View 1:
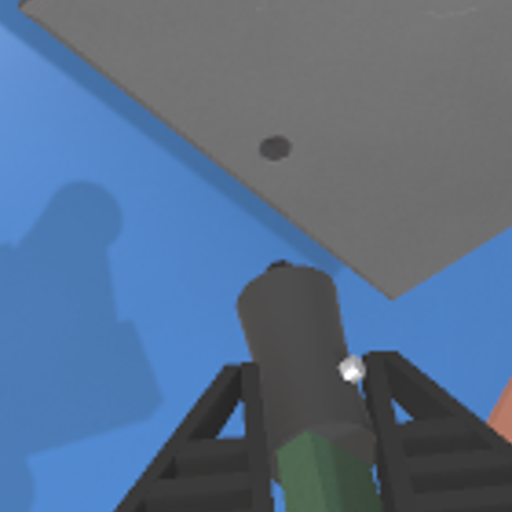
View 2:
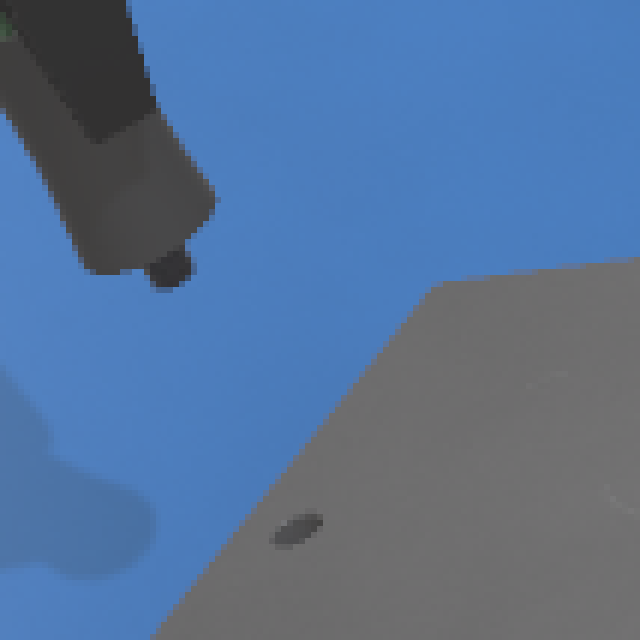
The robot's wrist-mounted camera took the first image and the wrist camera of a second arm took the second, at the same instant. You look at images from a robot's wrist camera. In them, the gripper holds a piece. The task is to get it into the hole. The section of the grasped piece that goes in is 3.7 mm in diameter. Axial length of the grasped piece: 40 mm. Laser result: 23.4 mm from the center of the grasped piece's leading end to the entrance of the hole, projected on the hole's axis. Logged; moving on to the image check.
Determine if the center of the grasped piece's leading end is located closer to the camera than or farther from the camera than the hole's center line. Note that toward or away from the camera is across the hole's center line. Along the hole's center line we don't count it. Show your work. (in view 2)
View 2: tip at [174, 277], hole at [296, 530]
View 1: tip at [279, 271], hole at [275, 149]
Let g be the gap along the axis, d the offset away from view 2's camera, and s the offset to the right in view 2
s ≈ 1.2 mm
In view 2 it looks 21.7 mm out along the axis: 0.89 g + 0.45 d = 21.7
In view 1 it looks -1.5 mm across the axis (right is positive): -0.99 d + 0.17 s = -1.5
Solving: g = 23.5 mm, d = 1.7 mm
=> Farther

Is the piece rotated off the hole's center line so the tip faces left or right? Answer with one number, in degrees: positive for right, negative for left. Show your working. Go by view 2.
Tip at [174, 277]
10 mm back along its center line: [118, 174]
If it were straight, that would be at [116, 171]
The difference has a component of 0.0 px right
At about 13.23 px/mm, that's 0.0 / 13.23 = 0.0 mm
Its tail end leans asin(0.0 / 10) = 0° that way
=> 0

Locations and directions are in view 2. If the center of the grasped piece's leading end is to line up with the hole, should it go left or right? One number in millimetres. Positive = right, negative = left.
-1.2

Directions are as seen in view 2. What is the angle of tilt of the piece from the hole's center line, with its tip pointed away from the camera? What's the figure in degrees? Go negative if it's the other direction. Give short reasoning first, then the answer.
Tip at [174, 277]
10 mm back along its center line: [118, 174]
If it were straight, that would be at [116, 171]
The difference has a component of 3.3 px closer to the camera
At about 4.55 px/mm, that's 3.3 / 4.55 = 0.7 mm
Its tail end leans asin(0.7 / 10) = 4° that way, so its tip points farther from the camera
=> +4
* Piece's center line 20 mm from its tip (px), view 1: [312, 408]
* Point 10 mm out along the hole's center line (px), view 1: [282, 200]
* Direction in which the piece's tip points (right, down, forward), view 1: [-0.18, -0.68, 0.71]
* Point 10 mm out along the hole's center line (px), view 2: [241, 430]
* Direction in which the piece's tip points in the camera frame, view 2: [0.50, 0.76, 0.41]
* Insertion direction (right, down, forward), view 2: [0.50, 0.79, 0.35]
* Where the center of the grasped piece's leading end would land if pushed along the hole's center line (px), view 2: [305, 514]
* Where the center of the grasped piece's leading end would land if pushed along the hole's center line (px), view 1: [262, 142]

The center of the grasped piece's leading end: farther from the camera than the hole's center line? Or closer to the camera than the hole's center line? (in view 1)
Closer

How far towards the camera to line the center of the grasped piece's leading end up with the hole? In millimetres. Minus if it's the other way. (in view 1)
-1.5
